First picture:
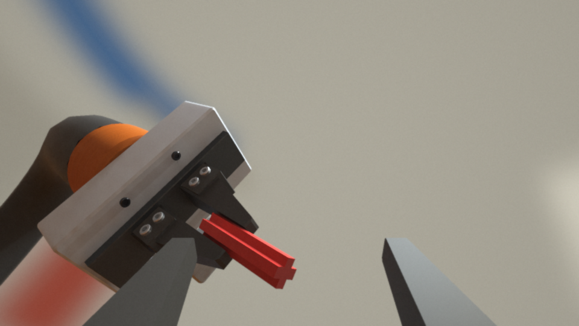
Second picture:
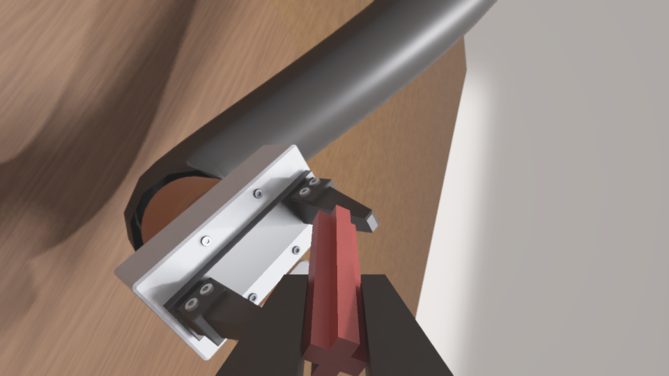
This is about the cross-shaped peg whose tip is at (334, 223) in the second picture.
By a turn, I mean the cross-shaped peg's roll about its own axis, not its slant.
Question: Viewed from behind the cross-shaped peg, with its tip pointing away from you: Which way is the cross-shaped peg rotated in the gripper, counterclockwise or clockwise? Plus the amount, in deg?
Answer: 26 deg clockwise

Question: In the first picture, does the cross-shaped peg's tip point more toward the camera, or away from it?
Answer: Toward

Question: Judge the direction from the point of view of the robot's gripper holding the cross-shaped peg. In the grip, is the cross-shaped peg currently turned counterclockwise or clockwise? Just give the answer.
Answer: Clockwise

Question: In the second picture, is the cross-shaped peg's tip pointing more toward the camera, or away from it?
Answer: Away
